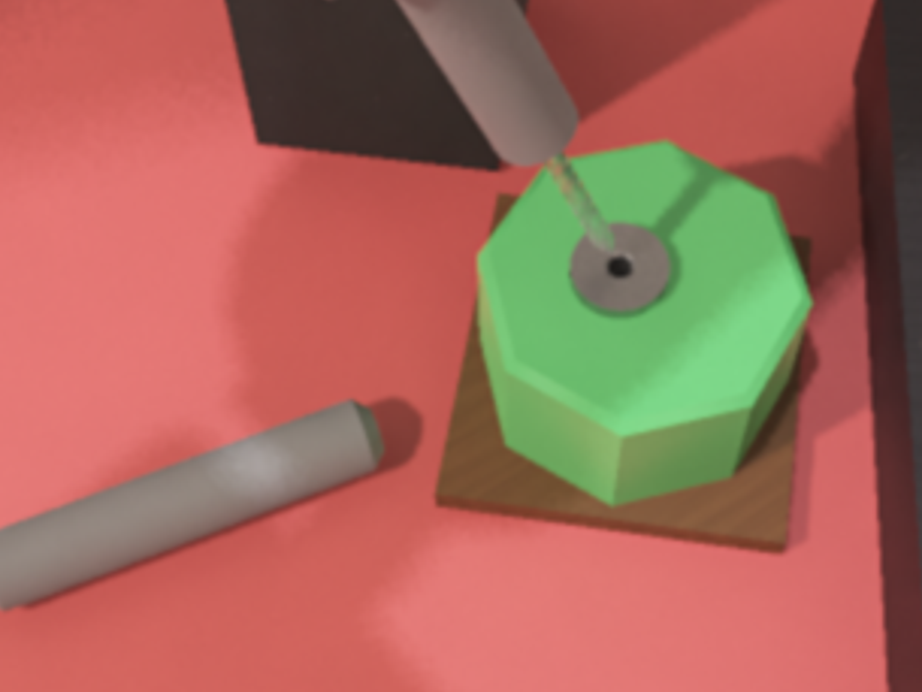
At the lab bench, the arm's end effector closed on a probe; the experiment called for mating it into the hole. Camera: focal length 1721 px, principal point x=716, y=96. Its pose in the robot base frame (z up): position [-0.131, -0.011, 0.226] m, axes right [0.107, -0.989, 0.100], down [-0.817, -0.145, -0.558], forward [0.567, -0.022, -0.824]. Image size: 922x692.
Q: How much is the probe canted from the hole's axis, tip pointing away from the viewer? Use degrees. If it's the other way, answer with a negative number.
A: 0

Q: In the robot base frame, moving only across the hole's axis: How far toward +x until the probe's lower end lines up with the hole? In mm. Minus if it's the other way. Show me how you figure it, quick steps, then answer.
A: Move to the right ≈ 1.0 mm, along [0.04, -1.00, 0.00]
Move away from the viewer ≈ 0.1 mm, along [1.00, 0.04, 0.00]
x: 1.0 × 0.04 + 0.1 × 1.0 = 0.1 mm
=> 0.1

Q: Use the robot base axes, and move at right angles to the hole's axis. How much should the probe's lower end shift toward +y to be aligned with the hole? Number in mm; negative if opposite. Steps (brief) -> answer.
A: Move to the right ≈ 1.0 mm, along [0.04, -1.00, 0.00]
Move away from the viewer ≈ 0.1 mm, along [1.00, 0.04, 0.00]
y: 1.0 × -1.0 + 0.1 × 0.04 = -1.0 mm
=> -1.0

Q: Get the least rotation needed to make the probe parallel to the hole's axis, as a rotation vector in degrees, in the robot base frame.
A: [20, 1, 0]

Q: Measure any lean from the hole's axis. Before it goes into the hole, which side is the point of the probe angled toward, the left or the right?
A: It's angled toward the right.

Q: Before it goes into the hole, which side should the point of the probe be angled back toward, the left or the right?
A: It should be angled back toward the left.

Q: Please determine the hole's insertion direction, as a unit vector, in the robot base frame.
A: [0.00, 0.00, -1.00]

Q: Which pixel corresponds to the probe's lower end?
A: x=612, y=254

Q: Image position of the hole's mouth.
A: x=619, y=265

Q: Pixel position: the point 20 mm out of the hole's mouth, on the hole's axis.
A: x=629, y=184

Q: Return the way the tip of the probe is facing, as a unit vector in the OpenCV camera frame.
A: [0.25, 0.56, 0.79]

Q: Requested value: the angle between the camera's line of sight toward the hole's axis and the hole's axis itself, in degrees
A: 29

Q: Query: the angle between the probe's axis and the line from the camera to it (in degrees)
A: 35

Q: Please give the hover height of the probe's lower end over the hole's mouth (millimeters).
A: 2.9

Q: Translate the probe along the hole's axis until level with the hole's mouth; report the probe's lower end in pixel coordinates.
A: x=611, y=265

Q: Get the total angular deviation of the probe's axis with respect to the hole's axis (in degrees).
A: 21
